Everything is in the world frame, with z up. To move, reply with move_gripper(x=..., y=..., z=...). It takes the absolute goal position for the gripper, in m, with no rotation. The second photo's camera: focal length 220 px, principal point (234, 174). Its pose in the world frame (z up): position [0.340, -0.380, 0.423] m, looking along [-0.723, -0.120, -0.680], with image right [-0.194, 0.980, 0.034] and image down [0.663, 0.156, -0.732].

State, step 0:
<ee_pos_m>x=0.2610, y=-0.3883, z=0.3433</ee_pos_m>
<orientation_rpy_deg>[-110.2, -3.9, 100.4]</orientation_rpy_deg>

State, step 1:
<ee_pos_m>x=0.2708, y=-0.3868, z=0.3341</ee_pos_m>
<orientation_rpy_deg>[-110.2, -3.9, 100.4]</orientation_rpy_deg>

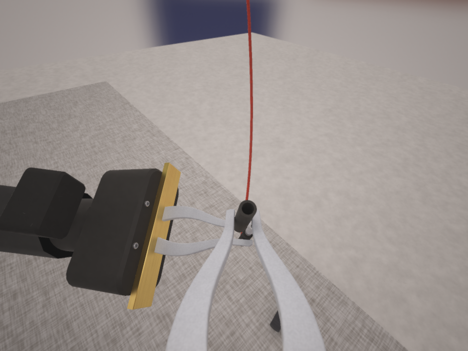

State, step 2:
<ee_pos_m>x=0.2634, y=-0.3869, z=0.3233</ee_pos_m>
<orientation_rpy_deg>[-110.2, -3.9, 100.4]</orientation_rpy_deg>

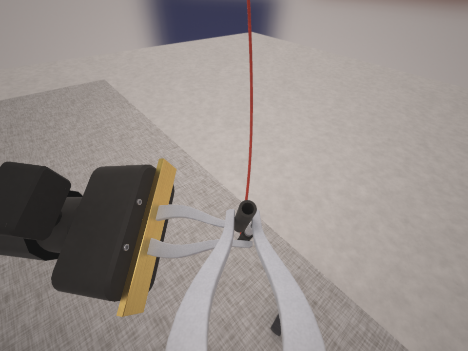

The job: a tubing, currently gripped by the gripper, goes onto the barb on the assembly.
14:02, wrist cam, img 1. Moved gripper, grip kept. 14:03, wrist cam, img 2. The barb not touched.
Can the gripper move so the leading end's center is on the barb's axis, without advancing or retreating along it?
move_gripper(x=0.2619, y=-0.3790, z=0.3229)
